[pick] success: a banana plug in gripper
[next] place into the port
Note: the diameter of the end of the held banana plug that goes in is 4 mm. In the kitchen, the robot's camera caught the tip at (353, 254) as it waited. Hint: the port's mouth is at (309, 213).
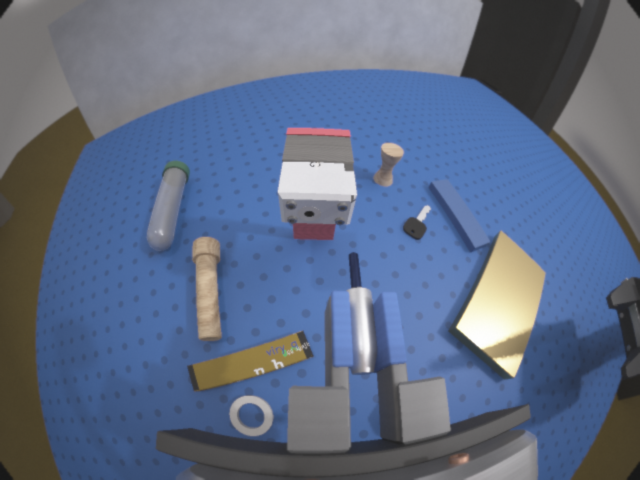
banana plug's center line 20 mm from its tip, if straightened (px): (356, 302)
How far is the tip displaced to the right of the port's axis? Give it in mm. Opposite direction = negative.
18.1
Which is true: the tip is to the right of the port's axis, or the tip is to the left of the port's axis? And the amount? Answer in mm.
right, 18.1 mm
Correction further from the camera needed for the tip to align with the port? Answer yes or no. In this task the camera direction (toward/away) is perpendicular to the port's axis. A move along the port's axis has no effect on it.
no
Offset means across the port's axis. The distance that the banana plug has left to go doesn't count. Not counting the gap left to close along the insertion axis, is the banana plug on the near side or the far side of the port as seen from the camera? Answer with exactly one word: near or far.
far
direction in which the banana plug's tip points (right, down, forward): [0.00, -0.77, 0.64]
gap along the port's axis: 19.9 mm
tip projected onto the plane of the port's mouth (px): (350, 214)
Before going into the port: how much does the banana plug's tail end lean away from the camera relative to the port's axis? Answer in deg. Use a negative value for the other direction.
-8
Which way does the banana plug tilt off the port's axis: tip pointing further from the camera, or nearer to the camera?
further
